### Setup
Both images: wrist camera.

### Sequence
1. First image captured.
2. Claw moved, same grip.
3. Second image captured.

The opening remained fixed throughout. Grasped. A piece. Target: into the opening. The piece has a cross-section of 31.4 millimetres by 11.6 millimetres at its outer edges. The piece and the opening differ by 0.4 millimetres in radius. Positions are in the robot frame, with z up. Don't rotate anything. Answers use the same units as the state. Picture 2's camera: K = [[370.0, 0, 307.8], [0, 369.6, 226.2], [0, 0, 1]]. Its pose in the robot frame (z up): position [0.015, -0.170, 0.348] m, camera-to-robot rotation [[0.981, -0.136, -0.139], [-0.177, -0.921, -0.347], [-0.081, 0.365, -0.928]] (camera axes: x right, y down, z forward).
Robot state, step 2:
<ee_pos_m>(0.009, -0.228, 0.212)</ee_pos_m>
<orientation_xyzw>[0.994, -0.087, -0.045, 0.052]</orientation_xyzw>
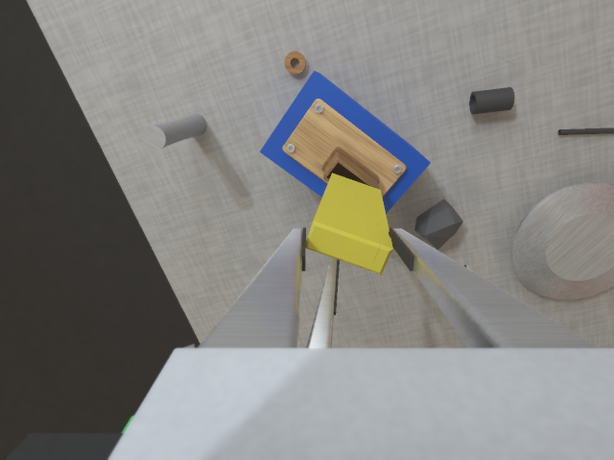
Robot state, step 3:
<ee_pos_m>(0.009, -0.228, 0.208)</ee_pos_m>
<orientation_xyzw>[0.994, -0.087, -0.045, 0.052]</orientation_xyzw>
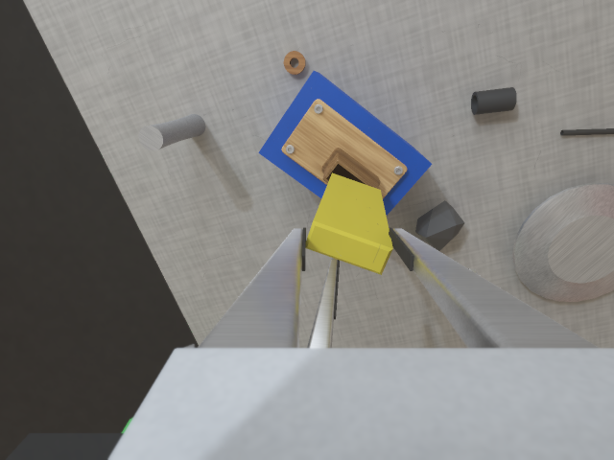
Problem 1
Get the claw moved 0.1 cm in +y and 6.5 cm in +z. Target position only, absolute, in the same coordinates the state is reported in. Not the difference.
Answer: (0.009, -0.227, 0.273)
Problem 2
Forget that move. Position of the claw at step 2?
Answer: (0.009, -0.228, 0.212)
